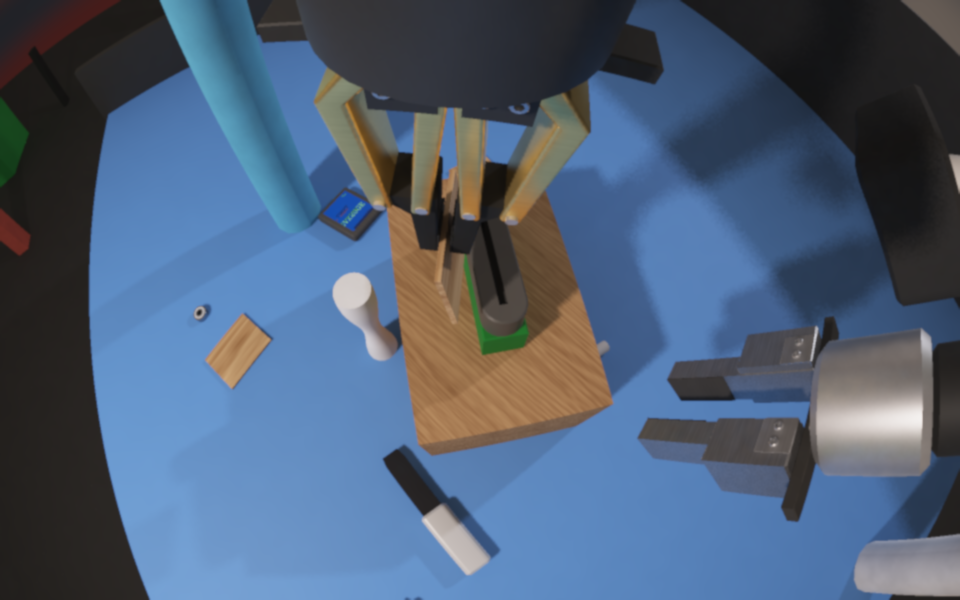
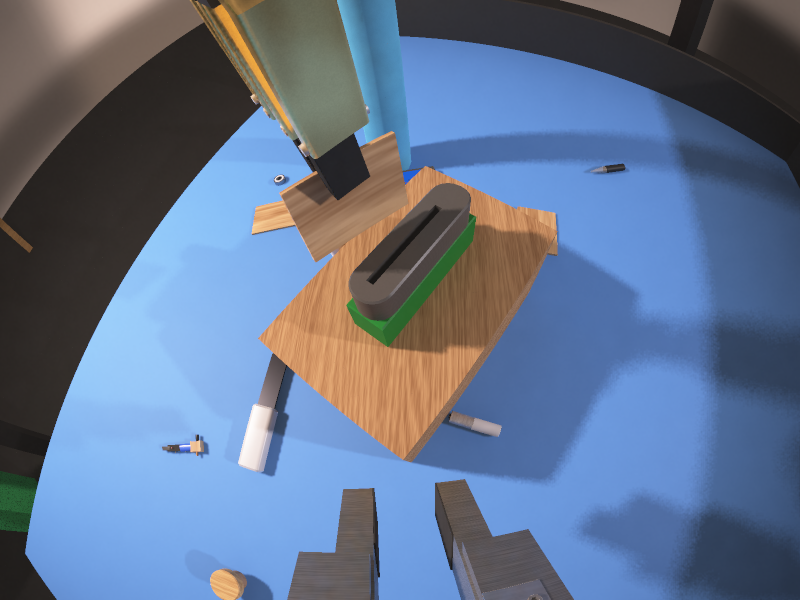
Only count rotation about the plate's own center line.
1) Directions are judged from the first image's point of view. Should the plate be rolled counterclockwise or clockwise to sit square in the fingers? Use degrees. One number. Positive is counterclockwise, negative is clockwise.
-0.3
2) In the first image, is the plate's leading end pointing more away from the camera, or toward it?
Away
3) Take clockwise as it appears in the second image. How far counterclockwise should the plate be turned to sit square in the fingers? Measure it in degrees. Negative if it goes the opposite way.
-0.3
